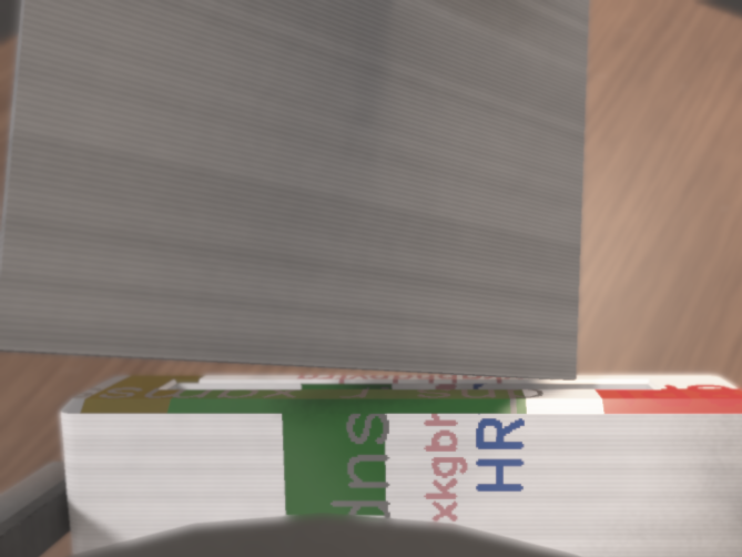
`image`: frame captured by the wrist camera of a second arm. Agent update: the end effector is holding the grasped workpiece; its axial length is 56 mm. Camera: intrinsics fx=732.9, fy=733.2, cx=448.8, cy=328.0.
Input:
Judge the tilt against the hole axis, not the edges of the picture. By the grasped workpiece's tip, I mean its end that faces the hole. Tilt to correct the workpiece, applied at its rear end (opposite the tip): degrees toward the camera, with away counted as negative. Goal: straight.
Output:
13°
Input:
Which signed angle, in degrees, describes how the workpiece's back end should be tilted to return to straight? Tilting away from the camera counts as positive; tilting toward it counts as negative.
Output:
-13°
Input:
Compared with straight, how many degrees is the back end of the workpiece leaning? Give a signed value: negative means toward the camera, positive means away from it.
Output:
+13°
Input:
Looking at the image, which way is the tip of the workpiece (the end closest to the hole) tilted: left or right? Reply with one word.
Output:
left
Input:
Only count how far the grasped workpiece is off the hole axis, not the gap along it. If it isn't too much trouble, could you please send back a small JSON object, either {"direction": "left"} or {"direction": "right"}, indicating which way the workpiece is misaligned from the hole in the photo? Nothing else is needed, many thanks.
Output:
{"direction": "left"}
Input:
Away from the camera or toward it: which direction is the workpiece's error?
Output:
Toward the camera.
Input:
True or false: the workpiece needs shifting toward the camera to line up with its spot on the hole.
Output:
False
